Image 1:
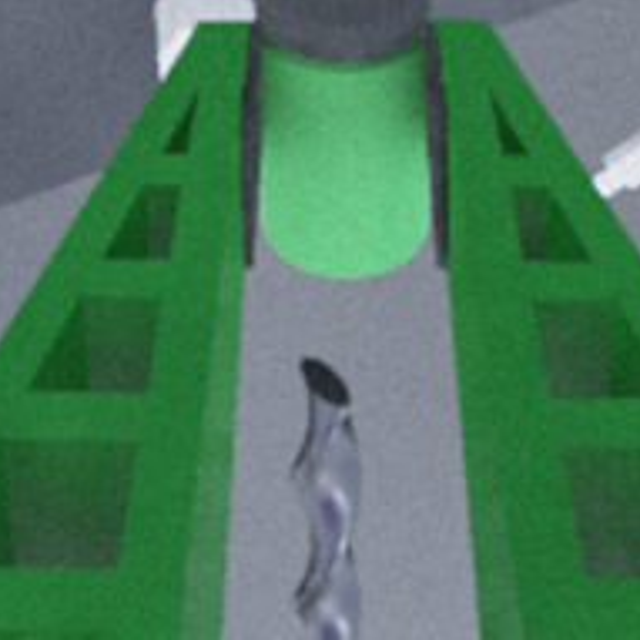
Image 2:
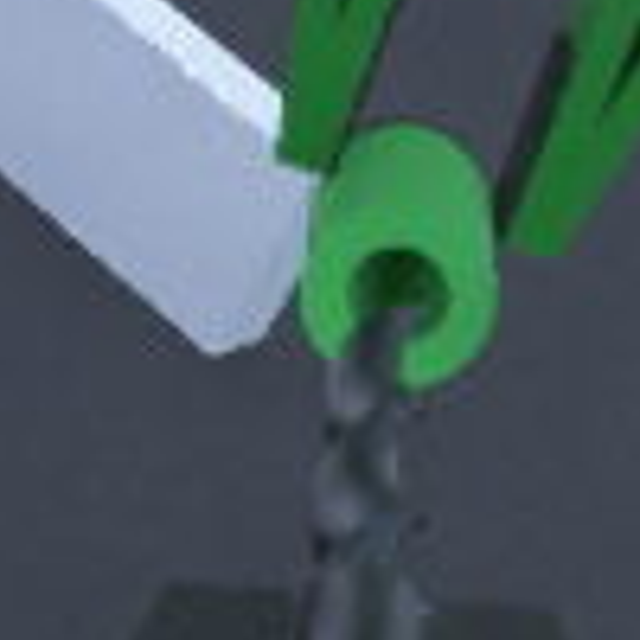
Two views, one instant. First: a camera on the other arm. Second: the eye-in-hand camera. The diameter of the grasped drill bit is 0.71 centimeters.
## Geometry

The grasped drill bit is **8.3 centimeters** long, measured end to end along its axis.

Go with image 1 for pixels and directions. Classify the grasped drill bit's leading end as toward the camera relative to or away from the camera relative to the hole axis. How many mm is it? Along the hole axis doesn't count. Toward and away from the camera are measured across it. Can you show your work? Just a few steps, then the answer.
Image 1: leading end at (325, 381), hole at (344, 216)
Image 2: leading end at (381, 333), hole at (397, 296)
Let g be the gap along the axis, d the offset away from image 1's camera, and s the offset to the right in image 1
s ≈ -2.1 mm
In image 1 it looks 14.8 mm out along the axis: 0.74 g - 0.67 d - 0.01 s = 14.8
In image 2 it looks 2.7 mm out along the axis: 0.34 g + 0.89 d + 0.31 s = 2.7
Solving: g = 17.4 mm, d = -2.9 mm
Final answer: toward, 2.9 mm
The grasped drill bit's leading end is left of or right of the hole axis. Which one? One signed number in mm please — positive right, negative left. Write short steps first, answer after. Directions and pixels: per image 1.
Leading end at (325, 381), hole at (344, 216)
Gap along the axis ≈ 17.3 mm
Pushed straight in, it lands at (322, 238)
Its miss has a component of 23.2 px left
Scale that way ≈ 11.04 px/mm
Offset = 23.2 / 11.04 = 2.1 mm
Final answer: -2.1
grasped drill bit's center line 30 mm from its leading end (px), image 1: (327, 602)
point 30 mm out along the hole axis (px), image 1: (348, 454)
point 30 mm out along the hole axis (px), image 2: (392, 448)
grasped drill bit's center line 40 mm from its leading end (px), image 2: (364, 574)
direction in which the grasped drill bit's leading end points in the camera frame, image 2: [0.09, -0.23, 0.97]
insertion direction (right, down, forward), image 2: [0.08, -0.24, 0.97]
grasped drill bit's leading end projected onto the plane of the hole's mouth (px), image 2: (385, 254)
